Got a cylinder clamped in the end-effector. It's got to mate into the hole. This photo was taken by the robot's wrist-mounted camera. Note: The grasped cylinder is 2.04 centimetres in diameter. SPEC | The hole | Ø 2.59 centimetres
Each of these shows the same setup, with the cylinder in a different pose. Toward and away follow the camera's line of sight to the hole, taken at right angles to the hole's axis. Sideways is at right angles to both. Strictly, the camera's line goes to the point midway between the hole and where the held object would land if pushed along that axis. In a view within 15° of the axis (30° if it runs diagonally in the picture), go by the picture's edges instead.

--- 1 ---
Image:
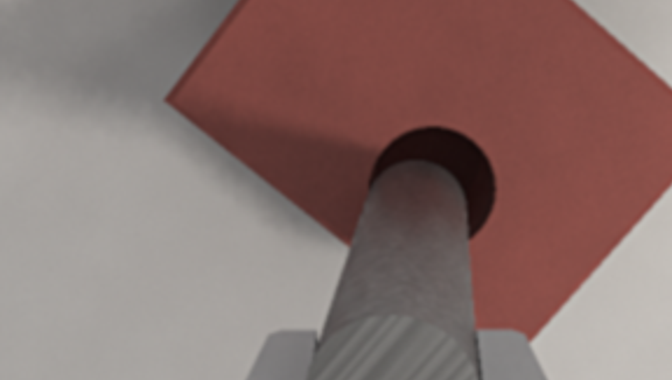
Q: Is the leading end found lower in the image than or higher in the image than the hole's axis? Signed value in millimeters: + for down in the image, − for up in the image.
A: 4.1
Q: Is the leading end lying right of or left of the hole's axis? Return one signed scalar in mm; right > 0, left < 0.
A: -3.4

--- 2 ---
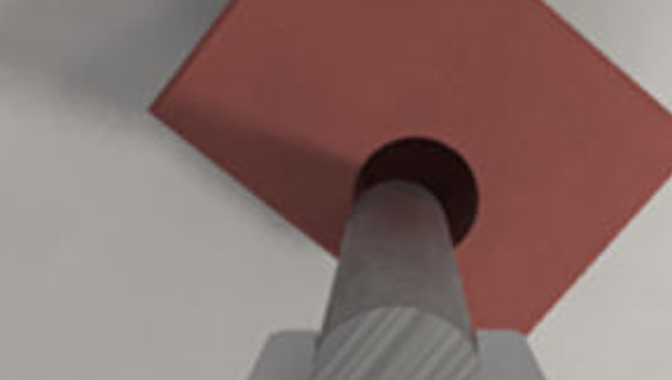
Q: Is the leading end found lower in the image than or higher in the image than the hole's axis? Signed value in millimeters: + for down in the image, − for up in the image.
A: 6.2
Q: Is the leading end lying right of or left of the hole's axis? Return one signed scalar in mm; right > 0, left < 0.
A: -3.8

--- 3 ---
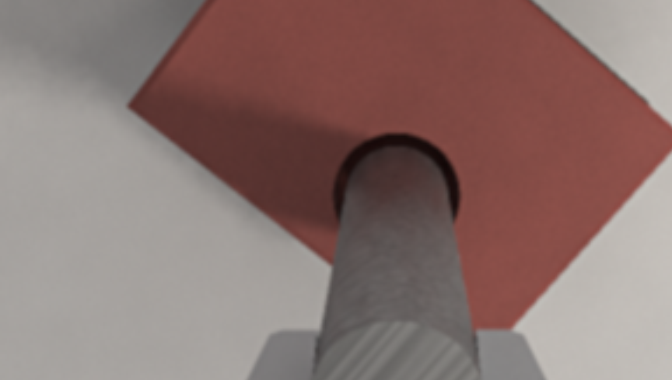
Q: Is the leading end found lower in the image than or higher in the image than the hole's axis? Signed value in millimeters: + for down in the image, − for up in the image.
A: 0.0
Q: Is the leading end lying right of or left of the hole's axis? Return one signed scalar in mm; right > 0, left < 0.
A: 0.0

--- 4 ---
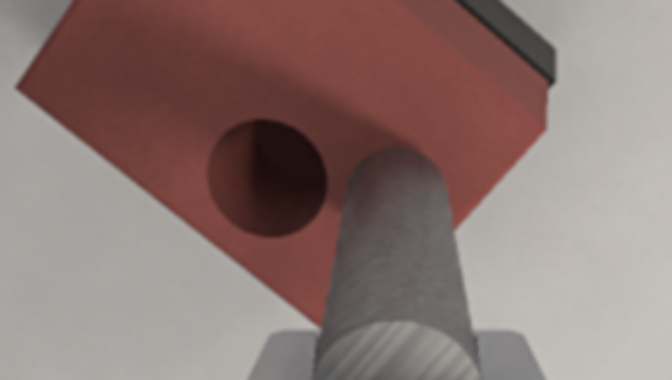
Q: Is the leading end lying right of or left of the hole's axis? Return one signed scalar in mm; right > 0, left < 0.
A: 24.7

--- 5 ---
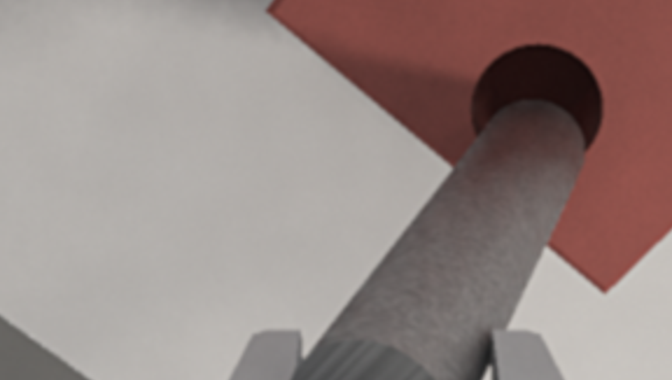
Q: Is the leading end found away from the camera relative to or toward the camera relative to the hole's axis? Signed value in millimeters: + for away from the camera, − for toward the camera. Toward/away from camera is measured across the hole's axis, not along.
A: 7.4

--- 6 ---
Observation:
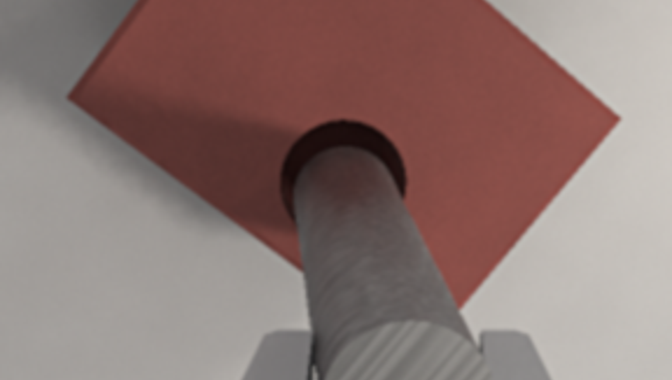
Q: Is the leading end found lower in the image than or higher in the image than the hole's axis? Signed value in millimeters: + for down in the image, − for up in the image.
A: 2.4
